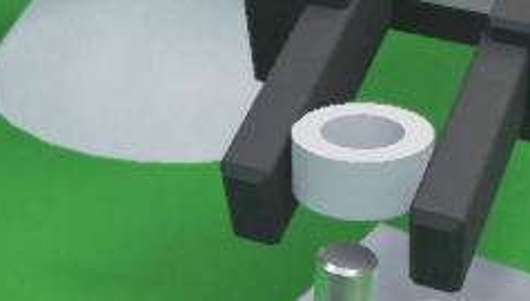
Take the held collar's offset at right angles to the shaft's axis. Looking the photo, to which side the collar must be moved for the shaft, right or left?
Left
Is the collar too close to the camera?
No.
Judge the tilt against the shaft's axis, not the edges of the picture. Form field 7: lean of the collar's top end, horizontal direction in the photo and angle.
Left, 4°
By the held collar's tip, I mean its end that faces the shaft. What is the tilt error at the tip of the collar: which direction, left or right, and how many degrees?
Right, 4°
